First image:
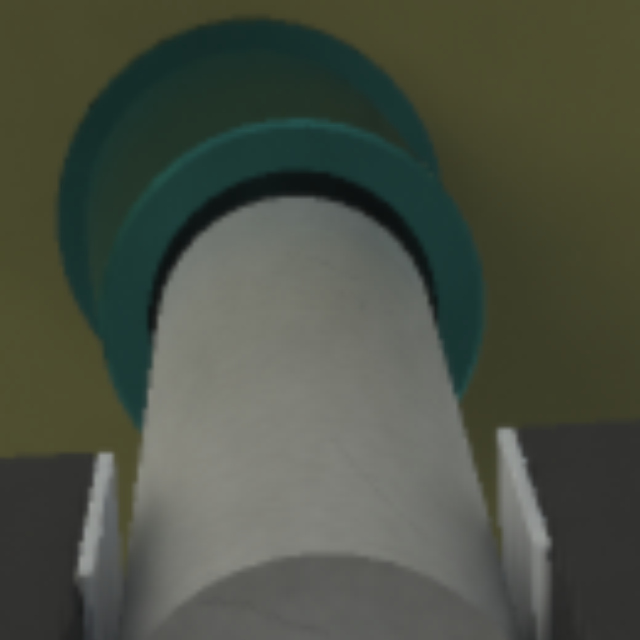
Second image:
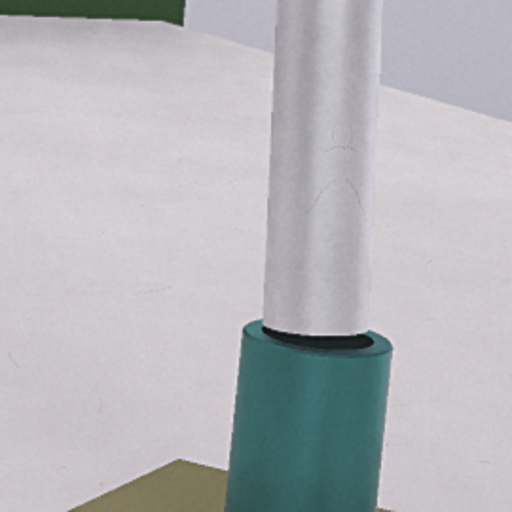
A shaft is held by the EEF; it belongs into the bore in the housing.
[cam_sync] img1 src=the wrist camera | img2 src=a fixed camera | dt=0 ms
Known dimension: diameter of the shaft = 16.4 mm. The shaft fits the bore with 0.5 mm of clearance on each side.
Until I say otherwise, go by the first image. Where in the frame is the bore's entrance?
(293, 315)

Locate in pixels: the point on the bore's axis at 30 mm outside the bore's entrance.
(343, 430)

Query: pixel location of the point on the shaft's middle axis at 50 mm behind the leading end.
(309, 560)

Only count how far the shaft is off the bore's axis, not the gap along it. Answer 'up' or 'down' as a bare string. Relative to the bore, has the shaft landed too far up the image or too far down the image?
down

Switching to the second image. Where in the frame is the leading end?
(315, 325)

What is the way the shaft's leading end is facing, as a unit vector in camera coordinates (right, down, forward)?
[-0.04, 1.00, -0.02]

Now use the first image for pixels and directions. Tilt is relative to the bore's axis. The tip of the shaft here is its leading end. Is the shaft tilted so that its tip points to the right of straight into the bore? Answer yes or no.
yes

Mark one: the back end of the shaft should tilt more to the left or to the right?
right

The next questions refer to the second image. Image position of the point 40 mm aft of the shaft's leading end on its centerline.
(326, 66)

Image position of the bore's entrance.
(317, 335)

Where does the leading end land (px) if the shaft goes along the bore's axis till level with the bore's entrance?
(314, 335)

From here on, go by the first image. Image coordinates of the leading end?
(294, 333)

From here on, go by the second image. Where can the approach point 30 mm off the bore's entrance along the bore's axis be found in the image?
(337, 143)

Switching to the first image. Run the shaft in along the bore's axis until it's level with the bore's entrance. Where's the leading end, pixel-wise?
(291, 328)

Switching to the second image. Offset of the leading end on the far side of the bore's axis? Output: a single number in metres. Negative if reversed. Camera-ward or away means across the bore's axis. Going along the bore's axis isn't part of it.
-0.001
